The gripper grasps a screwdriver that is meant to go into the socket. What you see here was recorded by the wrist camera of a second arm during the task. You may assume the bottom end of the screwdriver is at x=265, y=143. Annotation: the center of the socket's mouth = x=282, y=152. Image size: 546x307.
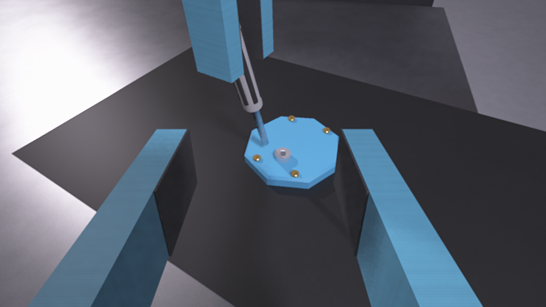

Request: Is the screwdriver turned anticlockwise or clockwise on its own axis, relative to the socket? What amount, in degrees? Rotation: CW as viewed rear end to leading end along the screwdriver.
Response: Unclear from this view: somewhere between 8° clockwise and 39° anticlockwise. I'd look again from closer, or from another side.
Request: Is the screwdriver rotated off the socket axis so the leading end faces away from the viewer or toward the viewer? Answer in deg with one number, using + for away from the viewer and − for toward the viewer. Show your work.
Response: Leading end at x=265, y=143
50 mm back along its center line: x=251, y=99
If it were straight, that would be at x=261, y=86
The difference has a component of 9.9 px toward the viewer
At about 0.88 px/mm, that's 9.9 / 0.88 = 11.2 mm
Its rear end leans asin(11.2 / 50) = 13° that way, so its leading end points away from the viewer
Final answer: 13
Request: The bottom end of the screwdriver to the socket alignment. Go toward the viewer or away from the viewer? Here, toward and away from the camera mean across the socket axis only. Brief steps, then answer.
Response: Leading end at x=265, y=143, socket at x=282, y=152
Gap along the axis ≈ 2.5 mm
Pushed straight in, it lands at x=265, y=145
Its miss has a component of 8.1 px away from the viewer
Scale that way ≈ 0.91 px/mm
Offset = 8.1 / 0.91 = 8.9 mm
Final answer: toward
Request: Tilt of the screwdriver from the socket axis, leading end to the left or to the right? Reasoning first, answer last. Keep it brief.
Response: Leading end at x=265, y=143
50 mm back along its center line: x=251, y=99
If it were straight, that would be at x=261, y=86
The difference has a component of 10.7 px to the left
At about 1.57 px/mm, that's 10.7 / 1.57 = 6.8 mm
Its rear end leans asin(6.8 / 50) = 8° that way, so its leading end points to the right
Final answer: right
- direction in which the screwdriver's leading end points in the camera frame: [0.16, 0.52, 0.84]
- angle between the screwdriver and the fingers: 15°
